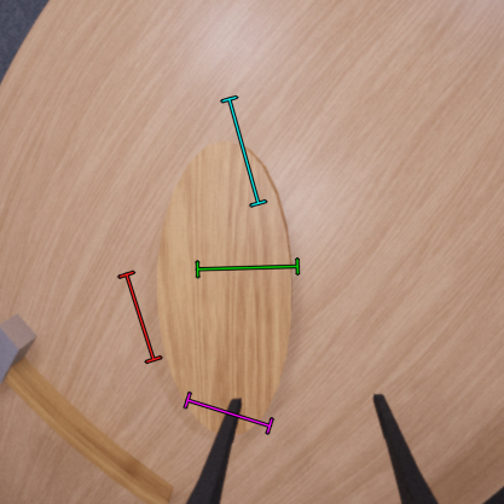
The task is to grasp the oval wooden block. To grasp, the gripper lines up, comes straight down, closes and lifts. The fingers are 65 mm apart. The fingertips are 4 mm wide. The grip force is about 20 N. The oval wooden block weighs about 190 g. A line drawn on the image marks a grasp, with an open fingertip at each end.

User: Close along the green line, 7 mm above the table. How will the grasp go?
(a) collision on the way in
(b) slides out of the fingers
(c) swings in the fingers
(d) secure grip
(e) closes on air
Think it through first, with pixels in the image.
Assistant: Open fingertips: [197, 269] and [297, 266]
Way in: a finger hits the oval wooden block at [189, 273].
Answer: a
